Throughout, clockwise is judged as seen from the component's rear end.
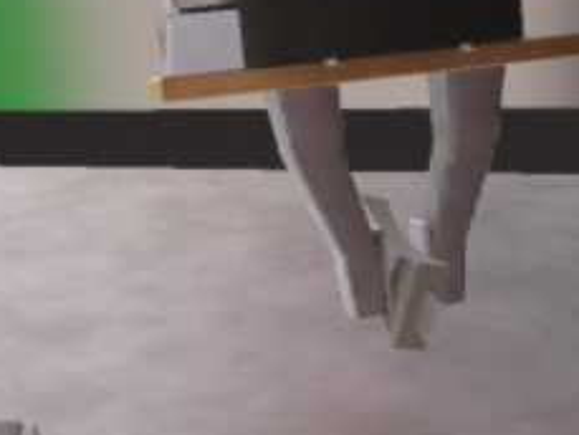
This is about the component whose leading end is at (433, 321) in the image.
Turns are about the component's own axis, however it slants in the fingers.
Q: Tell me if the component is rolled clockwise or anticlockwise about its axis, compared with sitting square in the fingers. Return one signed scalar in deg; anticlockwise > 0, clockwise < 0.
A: 15
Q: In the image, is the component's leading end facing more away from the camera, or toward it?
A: toward
